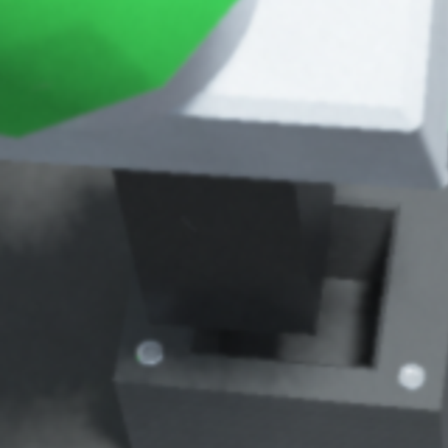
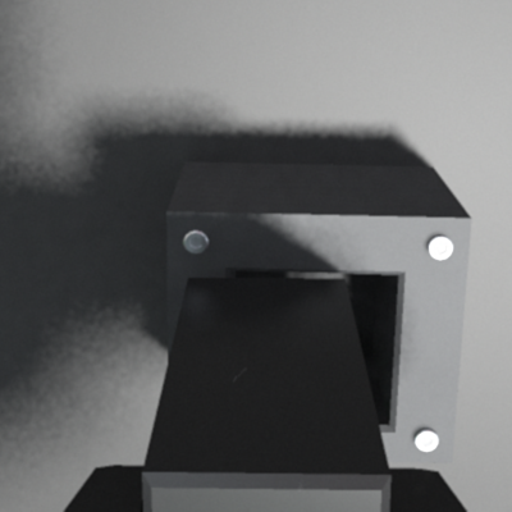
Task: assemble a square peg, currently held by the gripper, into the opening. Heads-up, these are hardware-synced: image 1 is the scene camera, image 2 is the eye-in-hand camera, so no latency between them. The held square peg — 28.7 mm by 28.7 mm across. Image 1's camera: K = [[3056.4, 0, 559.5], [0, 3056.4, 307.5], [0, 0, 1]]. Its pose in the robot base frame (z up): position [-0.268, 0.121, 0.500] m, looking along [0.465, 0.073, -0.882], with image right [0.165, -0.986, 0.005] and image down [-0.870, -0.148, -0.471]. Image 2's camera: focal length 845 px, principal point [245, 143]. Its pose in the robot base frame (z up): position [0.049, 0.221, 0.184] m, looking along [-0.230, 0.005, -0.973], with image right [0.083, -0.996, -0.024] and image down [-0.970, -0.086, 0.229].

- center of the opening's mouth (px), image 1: [293, 276]
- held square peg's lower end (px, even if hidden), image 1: [243, 259]
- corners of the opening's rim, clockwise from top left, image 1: [217, 190], [395, 206], [372, 365], [189, 349]
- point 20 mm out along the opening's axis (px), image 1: [285, 219]
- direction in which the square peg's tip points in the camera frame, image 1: [-0.01, 0.47, 0.88]
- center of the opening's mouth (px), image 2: [312, 352]
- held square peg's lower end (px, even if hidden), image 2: [266, 346]
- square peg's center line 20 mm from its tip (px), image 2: [266, 402]
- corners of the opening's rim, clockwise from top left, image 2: [230, 272], [399, 276], [390, 428], [228, 423]
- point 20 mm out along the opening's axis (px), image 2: [318, 408]
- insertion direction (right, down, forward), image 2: [0.02, -0.23, 0.97]
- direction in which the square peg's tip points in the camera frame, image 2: [0.02, -0.23, 0.97]
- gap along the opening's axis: 1.6 mm
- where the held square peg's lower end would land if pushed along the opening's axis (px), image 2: [266, 343]
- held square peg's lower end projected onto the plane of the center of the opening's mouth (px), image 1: [244, 264]

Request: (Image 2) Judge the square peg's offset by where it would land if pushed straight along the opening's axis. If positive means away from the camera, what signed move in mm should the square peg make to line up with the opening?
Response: +2.3 mm

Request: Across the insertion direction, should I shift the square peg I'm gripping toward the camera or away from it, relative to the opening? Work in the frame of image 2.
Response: I should shift it away from the camera.

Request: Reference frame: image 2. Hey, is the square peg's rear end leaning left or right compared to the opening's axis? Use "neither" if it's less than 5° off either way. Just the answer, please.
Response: neither

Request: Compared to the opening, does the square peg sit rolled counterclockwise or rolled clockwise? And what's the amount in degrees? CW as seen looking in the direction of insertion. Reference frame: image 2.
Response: counterclockwise, 1°

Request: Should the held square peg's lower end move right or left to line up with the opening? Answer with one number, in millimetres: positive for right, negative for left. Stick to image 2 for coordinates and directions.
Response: 8.6

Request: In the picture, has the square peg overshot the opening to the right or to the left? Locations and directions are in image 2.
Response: It has overshot to the left.

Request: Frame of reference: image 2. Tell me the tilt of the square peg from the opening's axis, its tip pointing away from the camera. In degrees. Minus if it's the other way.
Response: 0

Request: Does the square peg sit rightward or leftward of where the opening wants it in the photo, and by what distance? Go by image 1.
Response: Leftward, 8.0 mm

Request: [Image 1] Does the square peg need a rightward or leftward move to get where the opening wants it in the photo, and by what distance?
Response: Rightward, 8.0 mm
